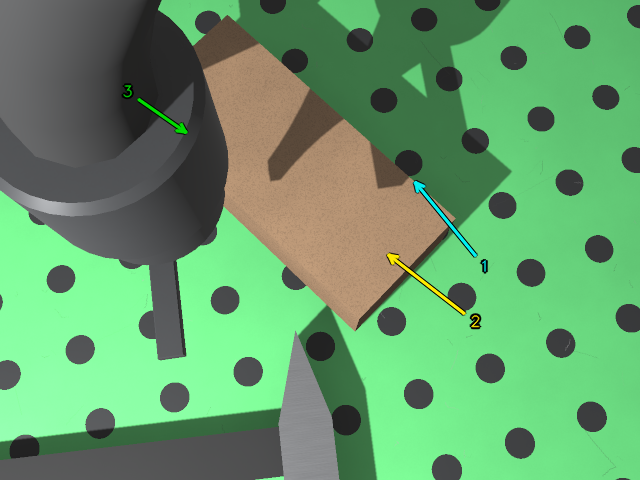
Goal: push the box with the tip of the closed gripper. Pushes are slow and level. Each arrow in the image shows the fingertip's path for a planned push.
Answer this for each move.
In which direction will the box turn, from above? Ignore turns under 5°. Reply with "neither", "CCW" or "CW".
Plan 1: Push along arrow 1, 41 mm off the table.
CCW
